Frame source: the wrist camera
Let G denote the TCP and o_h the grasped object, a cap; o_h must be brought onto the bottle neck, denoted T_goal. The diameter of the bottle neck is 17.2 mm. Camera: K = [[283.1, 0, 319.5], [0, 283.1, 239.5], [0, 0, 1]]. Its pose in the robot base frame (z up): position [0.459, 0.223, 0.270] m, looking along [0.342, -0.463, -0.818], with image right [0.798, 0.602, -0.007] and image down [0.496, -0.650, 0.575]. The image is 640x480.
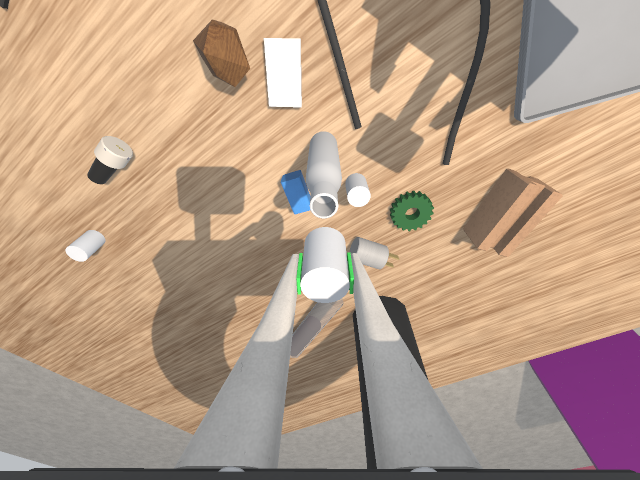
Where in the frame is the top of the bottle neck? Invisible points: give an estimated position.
[324, 206]

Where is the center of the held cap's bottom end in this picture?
[325, 243]

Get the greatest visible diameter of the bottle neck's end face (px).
29 px

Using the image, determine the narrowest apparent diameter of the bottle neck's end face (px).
25 px

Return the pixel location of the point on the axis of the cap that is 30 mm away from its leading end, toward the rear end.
[325, 284]

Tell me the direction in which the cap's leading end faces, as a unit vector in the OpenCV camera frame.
[0.01, -0.58, 0.82]

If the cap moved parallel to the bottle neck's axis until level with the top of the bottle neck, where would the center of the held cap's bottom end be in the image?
[324, 215]

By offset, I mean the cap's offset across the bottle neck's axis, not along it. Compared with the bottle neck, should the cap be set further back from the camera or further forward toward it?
Further forward

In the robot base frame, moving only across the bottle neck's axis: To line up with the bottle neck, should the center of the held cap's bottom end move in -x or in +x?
-x

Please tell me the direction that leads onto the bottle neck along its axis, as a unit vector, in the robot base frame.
[0.00, 0.00, -1.00]

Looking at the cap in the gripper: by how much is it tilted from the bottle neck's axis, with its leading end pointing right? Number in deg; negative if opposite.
0

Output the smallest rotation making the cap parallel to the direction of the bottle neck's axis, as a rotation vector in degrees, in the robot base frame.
[0, 0, 0]

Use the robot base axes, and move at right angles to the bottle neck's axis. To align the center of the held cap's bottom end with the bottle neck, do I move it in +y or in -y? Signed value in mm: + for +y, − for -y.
4.7

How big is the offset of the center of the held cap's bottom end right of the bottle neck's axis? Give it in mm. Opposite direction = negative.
0.3
